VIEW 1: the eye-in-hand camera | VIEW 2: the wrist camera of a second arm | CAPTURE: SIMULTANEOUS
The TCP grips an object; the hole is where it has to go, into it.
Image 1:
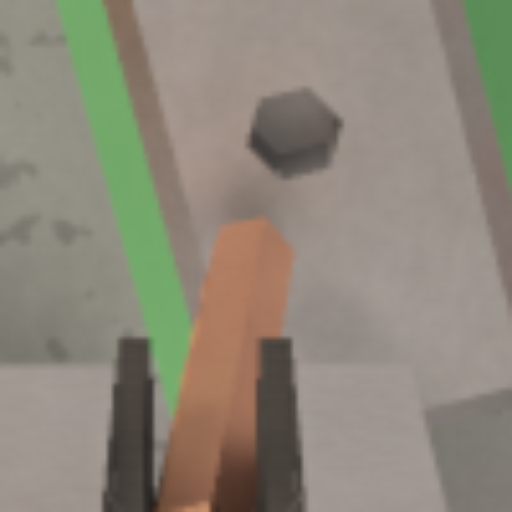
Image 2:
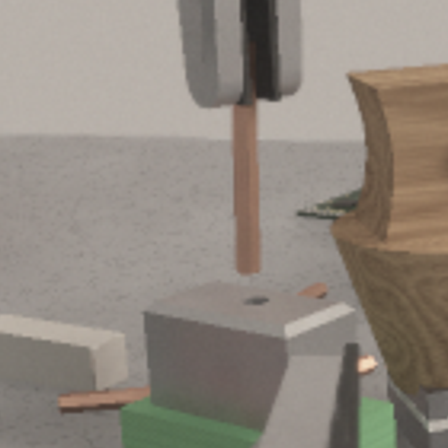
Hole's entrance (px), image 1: [294, 133]
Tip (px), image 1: [251, 256]
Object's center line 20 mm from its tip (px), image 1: [227, 383]
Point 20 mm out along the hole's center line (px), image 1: [305, 236]
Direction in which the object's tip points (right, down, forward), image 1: [0.07, -0.22, 0.97]
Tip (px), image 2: [248, 272]
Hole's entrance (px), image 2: [256, 301]
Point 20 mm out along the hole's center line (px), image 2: [247, 190]
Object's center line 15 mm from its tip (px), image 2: [246, 189]
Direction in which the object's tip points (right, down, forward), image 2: [0.01, 0.99, 0.16]
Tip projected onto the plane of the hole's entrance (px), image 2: [249, 292]
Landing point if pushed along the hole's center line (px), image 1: [250, 237]
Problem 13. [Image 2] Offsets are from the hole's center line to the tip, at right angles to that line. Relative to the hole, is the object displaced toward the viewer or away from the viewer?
Away from the viewer
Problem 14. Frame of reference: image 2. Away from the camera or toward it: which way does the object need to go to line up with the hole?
toward
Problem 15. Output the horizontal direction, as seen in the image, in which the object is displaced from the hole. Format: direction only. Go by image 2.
left
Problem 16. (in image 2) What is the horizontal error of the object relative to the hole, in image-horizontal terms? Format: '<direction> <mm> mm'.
left 1 mm
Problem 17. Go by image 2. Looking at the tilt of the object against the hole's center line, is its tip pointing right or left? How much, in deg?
Left, 3°
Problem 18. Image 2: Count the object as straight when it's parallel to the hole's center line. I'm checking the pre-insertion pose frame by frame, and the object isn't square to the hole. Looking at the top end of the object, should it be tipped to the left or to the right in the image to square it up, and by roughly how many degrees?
To the left, about 3°
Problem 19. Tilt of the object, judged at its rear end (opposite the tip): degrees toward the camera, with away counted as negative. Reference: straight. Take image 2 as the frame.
-3°
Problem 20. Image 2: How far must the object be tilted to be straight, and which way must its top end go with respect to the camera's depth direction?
3 degrees, top end toward the camera
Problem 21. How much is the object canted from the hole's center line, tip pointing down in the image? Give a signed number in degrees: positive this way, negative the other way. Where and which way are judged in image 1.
-1
